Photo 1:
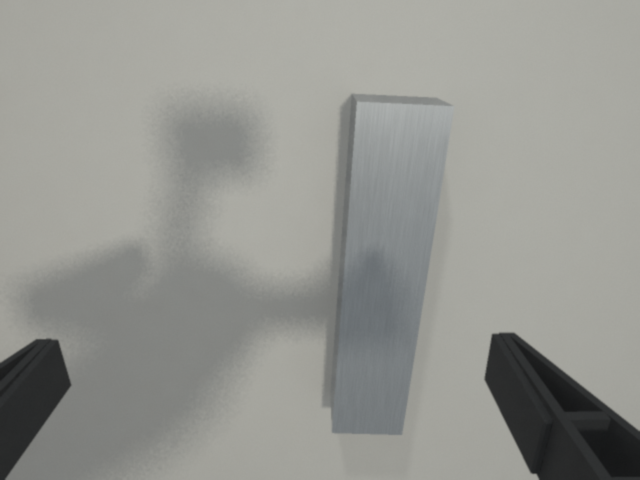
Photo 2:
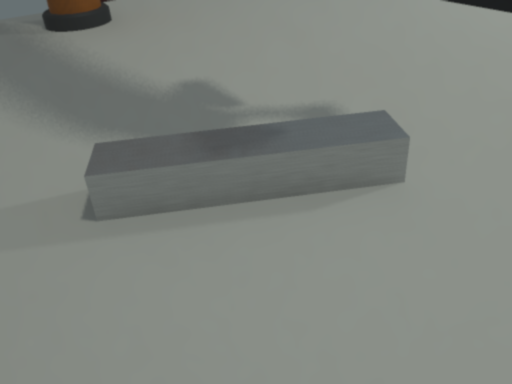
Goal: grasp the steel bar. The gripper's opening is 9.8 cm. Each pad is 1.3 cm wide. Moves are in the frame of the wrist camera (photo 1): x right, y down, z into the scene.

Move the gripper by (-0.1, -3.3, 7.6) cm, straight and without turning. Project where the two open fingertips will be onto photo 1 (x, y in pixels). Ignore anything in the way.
(170, 227) and (415, 224)

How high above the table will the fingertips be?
4.5 cm

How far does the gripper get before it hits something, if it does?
All the way
